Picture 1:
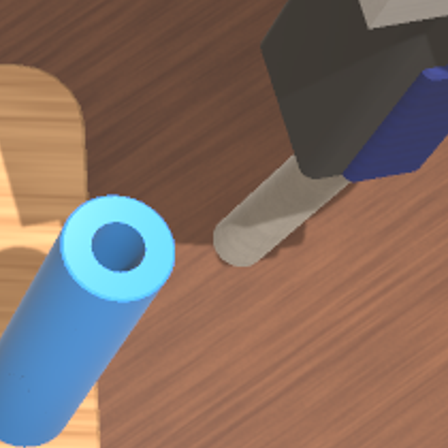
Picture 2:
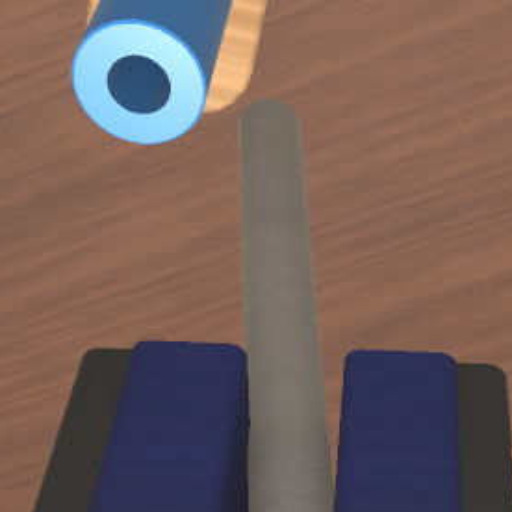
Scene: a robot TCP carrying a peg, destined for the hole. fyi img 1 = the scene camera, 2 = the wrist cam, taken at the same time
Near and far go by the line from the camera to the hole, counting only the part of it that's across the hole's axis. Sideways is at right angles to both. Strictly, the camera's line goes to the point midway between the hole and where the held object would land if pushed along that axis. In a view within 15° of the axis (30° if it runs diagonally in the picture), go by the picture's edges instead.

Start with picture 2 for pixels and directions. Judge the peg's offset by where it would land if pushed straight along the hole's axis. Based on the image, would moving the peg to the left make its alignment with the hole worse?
No
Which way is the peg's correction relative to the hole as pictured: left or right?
Left
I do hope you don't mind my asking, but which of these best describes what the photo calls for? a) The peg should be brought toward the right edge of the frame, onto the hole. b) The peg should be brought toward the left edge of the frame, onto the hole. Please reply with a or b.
b
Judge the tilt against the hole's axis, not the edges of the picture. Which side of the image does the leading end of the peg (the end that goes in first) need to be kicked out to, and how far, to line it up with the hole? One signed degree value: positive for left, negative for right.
-7°
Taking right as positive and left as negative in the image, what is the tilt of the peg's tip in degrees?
-7°
